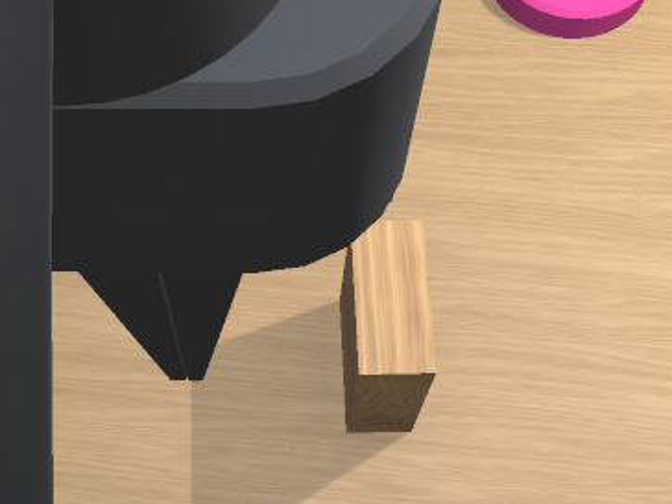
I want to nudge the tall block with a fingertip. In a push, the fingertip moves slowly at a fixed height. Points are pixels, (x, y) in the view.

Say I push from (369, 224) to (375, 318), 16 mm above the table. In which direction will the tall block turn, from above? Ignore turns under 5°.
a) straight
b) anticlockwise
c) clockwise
a

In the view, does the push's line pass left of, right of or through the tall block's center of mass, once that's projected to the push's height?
Through it
